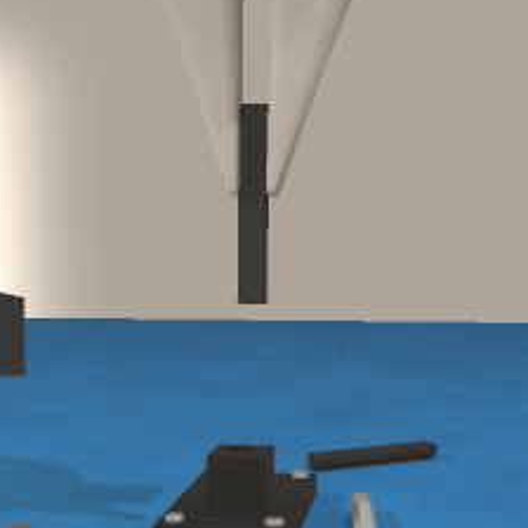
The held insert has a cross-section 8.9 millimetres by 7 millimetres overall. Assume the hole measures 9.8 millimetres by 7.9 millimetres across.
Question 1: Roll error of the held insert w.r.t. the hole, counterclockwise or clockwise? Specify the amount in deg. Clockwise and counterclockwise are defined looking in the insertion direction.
Hard to tell from this view: somewhere between 24 deg clockwise and 13 deg counterclockwise. A closer look or another angle would help.

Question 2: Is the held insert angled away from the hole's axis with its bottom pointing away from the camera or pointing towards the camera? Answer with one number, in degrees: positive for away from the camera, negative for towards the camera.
-4

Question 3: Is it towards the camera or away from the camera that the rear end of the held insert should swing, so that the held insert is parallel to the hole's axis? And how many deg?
4 deg towards

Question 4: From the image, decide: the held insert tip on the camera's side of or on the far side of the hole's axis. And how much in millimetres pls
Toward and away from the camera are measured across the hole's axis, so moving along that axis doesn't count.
Can't tell exactly from this view: somewhere between 6.0 mm to the camera's side and 10.0 mm to the far side. A closer look or another angle would help.

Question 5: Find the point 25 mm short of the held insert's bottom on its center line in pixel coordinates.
[253, 219]

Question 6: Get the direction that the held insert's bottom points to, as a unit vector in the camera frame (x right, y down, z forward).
[-0.02, 0.99, 0.16]

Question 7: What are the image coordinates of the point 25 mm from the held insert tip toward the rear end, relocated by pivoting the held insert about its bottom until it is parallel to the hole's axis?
[252, 219]

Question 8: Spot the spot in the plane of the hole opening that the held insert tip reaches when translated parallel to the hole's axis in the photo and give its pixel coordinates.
[252, 450]
